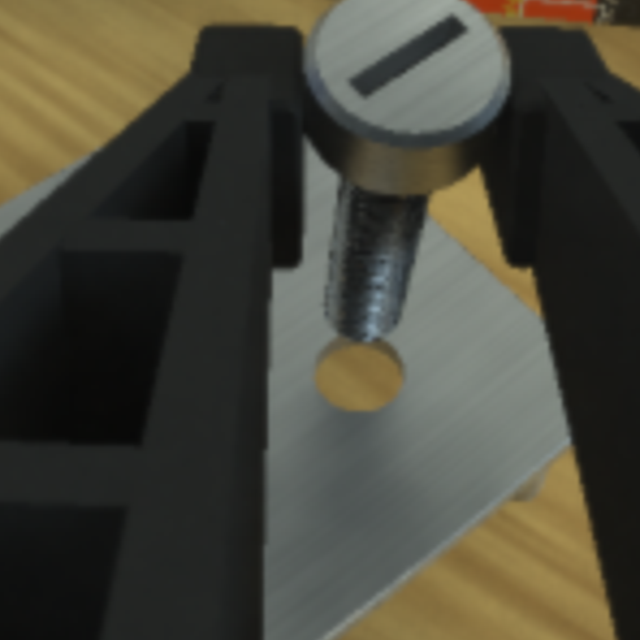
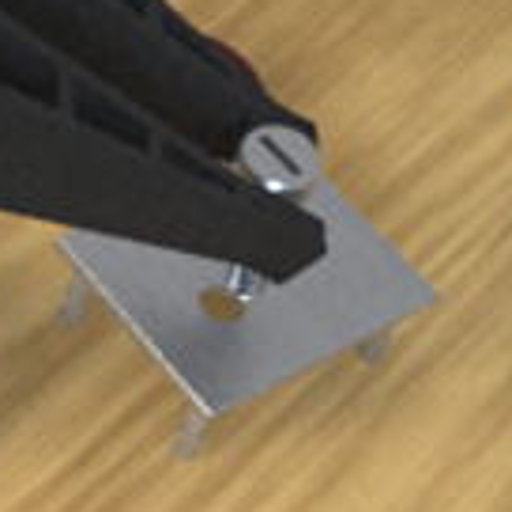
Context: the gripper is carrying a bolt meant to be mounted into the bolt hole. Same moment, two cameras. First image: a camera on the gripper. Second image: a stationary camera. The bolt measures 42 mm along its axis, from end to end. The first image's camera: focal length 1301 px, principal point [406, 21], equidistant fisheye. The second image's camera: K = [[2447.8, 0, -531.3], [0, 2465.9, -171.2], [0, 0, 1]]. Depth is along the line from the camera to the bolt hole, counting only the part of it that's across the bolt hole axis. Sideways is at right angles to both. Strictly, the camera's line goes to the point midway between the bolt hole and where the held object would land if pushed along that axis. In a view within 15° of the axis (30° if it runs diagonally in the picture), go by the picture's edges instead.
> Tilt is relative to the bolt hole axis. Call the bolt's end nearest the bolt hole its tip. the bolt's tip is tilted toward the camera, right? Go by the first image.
no
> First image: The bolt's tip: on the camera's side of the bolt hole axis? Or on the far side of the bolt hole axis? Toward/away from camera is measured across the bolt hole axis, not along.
far side
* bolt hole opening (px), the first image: [359, 371]
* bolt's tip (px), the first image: [362, 308]
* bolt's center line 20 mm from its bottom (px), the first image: [381, 208]
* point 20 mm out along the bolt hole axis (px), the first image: [365, 265]
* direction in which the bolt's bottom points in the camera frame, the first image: [-0.11, 0.62, 0.78]
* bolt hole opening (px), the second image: [222, 302]
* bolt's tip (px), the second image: [246, 283]
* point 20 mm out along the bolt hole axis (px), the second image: [247, 242]
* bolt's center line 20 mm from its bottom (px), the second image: [261, 224]
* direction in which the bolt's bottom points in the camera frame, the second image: [0.08, 0.70, 0.71]
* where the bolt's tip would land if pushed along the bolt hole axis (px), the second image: [236, 305]
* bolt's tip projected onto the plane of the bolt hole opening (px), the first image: [360, 347]
